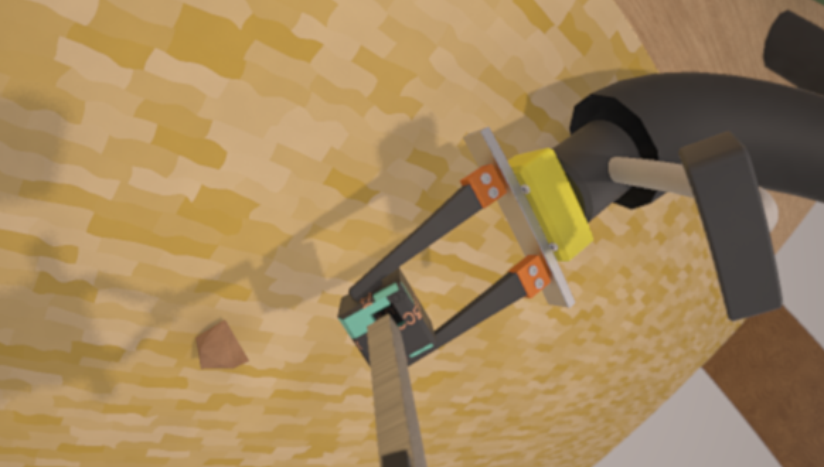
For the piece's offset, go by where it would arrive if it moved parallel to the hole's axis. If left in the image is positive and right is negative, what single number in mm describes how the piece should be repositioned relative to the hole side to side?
-1.7 mm
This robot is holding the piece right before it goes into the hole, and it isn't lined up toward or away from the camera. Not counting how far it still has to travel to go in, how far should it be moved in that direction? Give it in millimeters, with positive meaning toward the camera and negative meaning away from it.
-6.7 mm
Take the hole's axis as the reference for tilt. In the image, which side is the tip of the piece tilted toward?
Left
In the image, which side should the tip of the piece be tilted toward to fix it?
Right
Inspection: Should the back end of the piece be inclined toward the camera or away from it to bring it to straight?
The back end should be inclined 8° toward the camera.
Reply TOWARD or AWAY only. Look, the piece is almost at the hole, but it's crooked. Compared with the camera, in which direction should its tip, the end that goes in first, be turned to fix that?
AWAY
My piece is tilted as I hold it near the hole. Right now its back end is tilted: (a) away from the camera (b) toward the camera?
a
